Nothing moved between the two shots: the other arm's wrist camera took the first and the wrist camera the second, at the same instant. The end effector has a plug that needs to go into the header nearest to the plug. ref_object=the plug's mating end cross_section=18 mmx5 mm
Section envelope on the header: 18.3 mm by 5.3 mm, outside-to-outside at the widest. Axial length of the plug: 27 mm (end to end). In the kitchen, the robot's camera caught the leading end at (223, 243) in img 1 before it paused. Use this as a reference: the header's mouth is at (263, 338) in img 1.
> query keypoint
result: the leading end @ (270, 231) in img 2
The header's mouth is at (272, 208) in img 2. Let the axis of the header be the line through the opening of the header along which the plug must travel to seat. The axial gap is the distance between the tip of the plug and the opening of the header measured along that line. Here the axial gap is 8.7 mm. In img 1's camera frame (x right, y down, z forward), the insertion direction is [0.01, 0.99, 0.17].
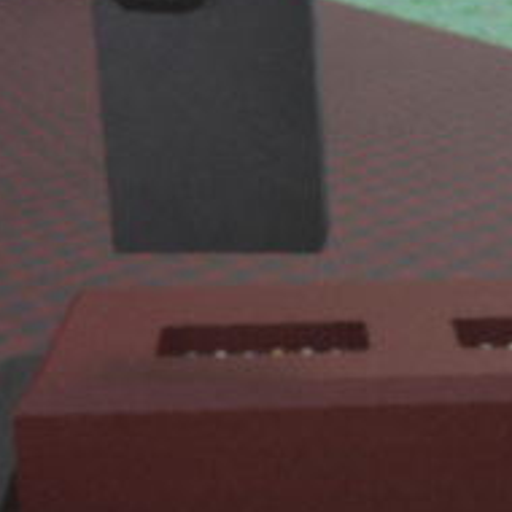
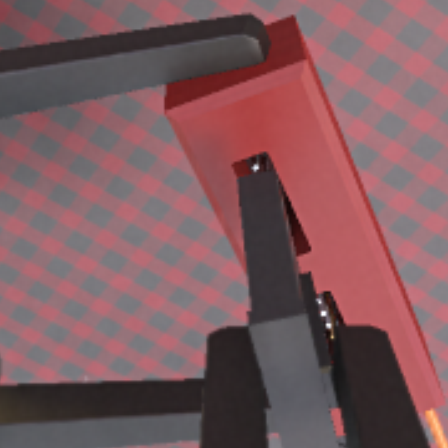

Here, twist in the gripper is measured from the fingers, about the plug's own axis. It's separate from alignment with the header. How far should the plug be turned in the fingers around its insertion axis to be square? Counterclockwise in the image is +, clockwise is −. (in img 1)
-13°
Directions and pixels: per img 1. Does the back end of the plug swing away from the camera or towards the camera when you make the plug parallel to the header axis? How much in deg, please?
Towards, 2°
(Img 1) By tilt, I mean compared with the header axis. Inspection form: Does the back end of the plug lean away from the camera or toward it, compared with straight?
The back end leans 2° away from the camera.
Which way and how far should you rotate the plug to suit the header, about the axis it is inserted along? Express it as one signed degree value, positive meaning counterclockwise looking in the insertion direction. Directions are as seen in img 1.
+9°
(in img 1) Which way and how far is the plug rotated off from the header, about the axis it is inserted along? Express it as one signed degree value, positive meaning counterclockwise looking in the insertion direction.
-9°
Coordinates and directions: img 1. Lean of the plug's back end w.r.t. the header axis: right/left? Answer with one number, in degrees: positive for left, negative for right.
2
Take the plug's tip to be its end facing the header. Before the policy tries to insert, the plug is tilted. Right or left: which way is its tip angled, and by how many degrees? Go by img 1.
Right, 2 degrees
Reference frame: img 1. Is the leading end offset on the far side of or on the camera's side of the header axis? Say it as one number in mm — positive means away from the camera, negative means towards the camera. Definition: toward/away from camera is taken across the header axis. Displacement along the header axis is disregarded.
0
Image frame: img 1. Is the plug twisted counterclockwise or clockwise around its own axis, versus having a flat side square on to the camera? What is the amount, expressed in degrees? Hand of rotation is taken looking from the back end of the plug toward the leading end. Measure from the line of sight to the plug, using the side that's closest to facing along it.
Clockwise, 15°
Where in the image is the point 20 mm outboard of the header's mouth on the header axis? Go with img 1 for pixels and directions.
(258, 115)
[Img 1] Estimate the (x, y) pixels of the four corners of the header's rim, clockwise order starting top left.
(161, 325), (365, 320), (371, 351), (152, 357)
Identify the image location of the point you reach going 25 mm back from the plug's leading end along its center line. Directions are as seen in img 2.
(294, 381)
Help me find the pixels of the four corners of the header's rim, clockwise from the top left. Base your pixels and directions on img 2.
(230, 163), (267, 150), (312, 251), (277, 262)
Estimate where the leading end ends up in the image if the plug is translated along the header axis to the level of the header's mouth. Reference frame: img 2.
(265, 190)
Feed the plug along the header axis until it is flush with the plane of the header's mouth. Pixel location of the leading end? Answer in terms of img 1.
(226, 338)
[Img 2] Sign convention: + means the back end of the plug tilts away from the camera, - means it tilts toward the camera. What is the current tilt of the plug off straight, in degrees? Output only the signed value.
-3
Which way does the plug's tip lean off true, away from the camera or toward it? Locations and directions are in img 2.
Away
